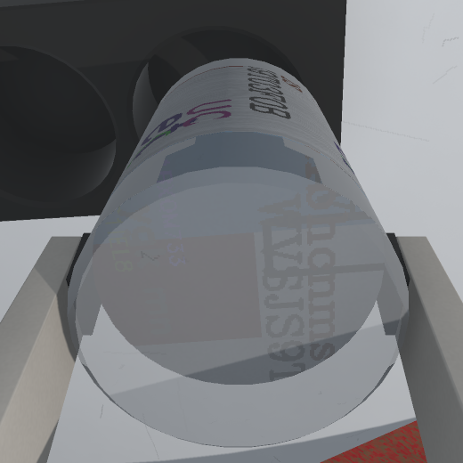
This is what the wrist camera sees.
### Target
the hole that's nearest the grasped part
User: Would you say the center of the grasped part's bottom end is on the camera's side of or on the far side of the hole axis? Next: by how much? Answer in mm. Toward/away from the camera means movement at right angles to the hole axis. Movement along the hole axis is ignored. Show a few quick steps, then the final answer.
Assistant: Leading end at (238, 151), hole at (218, 121)
Gap along the axis ≈ 22.7 mm
Pushed straight in, it lands at (239, 122)
Its miss has a component of 0.2 px away from the camera
Scale that way ≈ 2.38 px/mm
Offset = 0.2 / 2.38 = 0.1 mm
Answer: 0.1 mm to the far side
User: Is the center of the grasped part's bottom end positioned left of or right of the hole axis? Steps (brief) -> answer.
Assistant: Leading end at (238, 151), hole at (218, 121)
Gap along the axis ≈ 22.7 mm
Pushed straight in, it lands at (239, 122)
Its miss has a component of 21.2 px right
Scale that way ≈ 2.56 px/mm
Offset = 21.2 / 2.56 = 8.3 mm
Answer: Right
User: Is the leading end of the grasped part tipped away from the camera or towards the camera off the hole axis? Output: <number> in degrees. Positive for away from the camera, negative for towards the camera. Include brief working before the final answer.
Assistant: If it were straight, the grasped part would be seen about 29° from end-on
It's seen about 18° from end-on
Its back end leans 29 - 18 = 11° towards the camera, so its leading end points away from the camera
Answer: +11
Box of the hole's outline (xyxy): [132, 31, 303, 193]
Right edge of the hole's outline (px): (303, 127)
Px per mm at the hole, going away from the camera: 2.4
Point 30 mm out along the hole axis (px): (214, 159)
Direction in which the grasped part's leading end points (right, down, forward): [-0.01, -0.50, 0.87]
